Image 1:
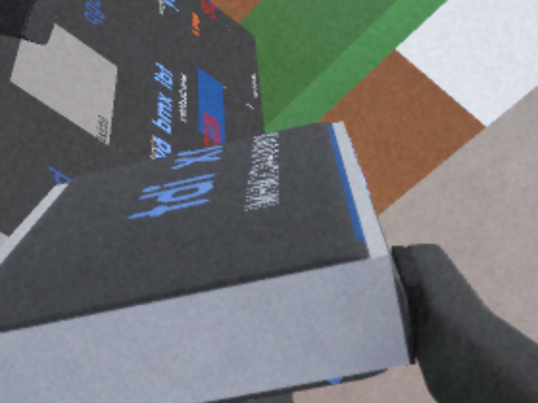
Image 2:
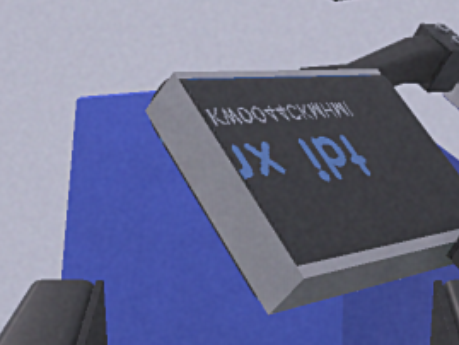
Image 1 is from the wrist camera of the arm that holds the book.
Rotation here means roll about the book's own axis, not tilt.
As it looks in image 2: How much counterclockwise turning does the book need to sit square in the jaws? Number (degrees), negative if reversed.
11.6

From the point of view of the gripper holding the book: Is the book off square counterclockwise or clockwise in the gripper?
counterclockwise
